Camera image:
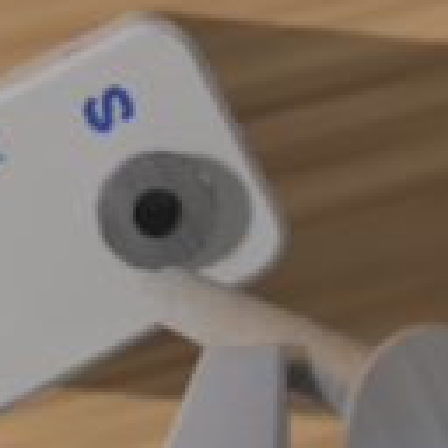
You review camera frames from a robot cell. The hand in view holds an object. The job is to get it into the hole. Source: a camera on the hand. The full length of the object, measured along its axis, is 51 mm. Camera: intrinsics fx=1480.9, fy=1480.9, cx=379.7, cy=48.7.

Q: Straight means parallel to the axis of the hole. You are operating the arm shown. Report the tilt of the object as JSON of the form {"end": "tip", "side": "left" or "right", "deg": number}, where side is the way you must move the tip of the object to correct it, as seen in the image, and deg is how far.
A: {"end": "tip", "side": "right", "deg": 18.0}
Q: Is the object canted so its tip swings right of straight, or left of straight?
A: Left
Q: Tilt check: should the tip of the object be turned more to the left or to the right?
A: right
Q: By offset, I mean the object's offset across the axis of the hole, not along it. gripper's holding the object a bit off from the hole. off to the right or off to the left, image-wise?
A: to the left
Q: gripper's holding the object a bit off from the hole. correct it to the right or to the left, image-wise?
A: to the right
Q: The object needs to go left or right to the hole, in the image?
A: Right
